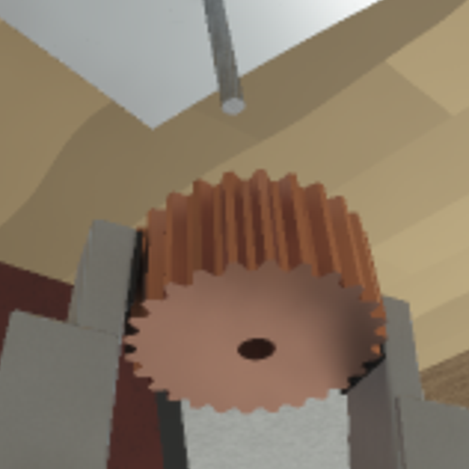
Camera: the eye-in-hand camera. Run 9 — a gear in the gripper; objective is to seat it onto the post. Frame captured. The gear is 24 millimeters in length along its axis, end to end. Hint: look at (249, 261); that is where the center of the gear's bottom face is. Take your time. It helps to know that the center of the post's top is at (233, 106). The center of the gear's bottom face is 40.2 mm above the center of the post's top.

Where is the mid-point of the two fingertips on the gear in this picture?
(249, 285)
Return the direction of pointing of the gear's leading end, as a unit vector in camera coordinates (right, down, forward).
[-0.07, -0.76, 0.65]
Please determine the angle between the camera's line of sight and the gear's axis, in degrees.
48°
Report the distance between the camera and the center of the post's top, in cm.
16.8 cm
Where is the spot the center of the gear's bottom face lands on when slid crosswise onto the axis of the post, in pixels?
(259, 243)
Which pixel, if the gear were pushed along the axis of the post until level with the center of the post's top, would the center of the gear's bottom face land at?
(225, 126)
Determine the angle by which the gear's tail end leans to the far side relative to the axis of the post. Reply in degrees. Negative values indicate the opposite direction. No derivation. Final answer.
-12
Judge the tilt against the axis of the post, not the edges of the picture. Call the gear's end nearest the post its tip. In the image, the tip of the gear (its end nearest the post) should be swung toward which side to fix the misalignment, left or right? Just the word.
left
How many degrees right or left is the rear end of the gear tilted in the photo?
4° left.
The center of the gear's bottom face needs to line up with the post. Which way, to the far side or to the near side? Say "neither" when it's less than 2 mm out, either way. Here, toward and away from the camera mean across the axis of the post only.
near side
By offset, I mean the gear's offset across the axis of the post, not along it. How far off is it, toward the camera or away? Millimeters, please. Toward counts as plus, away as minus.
-6.8 mm
